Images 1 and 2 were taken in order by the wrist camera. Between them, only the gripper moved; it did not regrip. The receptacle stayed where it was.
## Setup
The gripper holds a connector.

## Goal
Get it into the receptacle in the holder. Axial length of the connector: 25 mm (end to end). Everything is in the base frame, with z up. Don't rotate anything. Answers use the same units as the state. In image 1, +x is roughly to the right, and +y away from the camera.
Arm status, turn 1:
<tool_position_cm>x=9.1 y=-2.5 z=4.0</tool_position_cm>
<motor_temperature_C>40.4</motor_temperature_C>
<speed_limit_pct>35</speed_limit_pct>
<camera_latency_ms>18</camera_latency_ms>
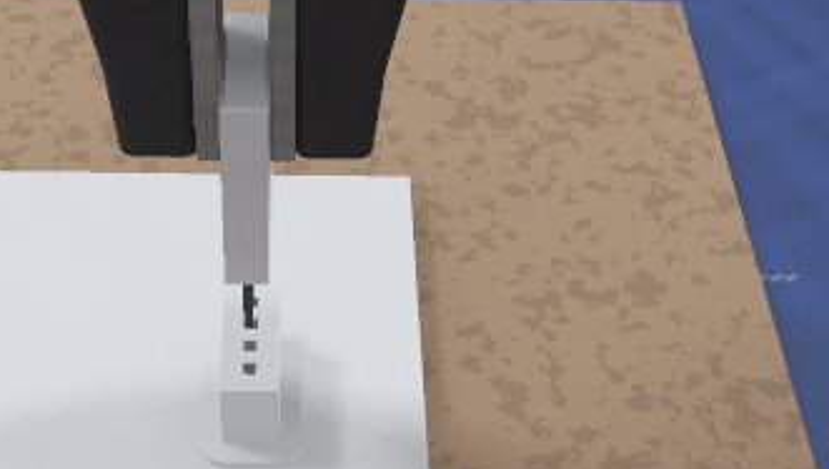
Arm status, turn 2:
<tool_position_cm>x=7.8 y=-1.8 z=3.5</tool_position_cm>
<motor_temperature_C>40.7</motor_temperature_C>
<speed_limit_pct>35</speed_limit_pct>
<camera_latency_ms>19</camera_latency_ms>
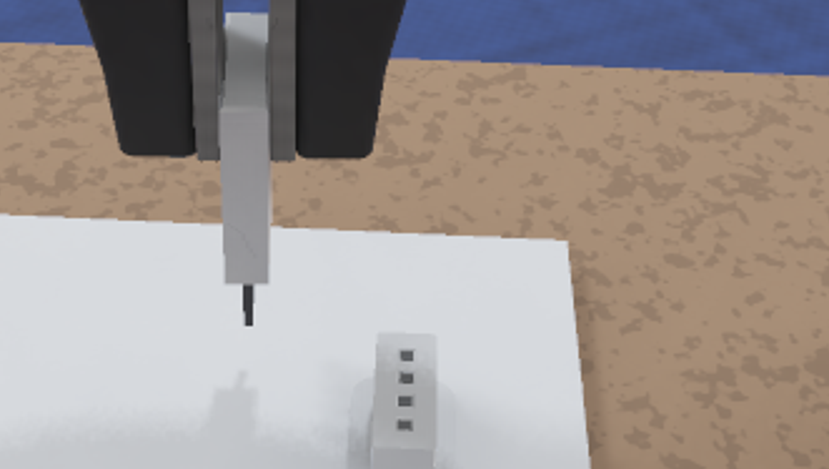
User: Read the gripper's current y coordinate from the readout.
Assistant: -1.8 cm

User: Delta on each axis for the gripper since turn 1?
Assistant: x=-1.3 y=0.7 z=-0.5

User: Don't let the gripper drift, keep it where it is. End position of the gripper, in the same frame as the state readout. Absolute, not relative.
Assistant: x=7.8 y=-1.8 z=3.5
